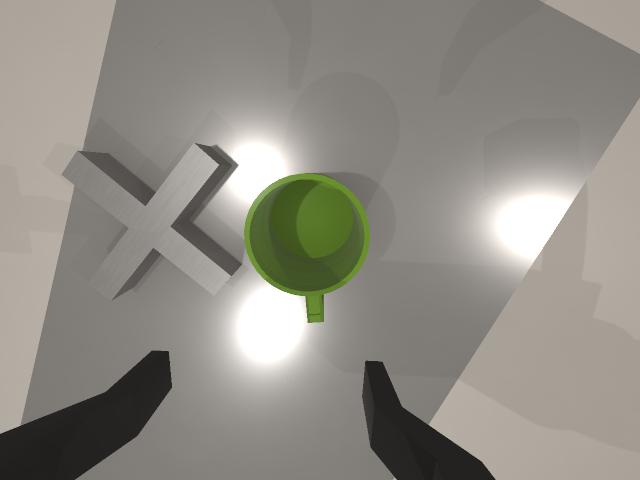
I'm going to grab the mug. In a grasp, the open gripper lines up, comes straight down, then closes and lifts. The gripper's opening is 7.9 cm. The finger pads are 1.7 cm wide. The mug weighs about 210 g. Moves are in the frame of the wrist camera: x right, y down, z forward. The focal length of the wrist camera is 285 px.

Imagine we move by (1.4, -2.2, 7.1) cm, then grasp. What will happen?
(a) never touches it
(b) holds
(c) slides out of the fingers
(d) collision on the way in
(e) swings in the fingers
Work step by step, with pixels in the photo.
Open fingertips: (248, 286) and (368, 292)
Their height above the table: 8.4 cm
Way in: clear.
Between the pads: nothing. They close 0.3 cm short of it.
Answer: a
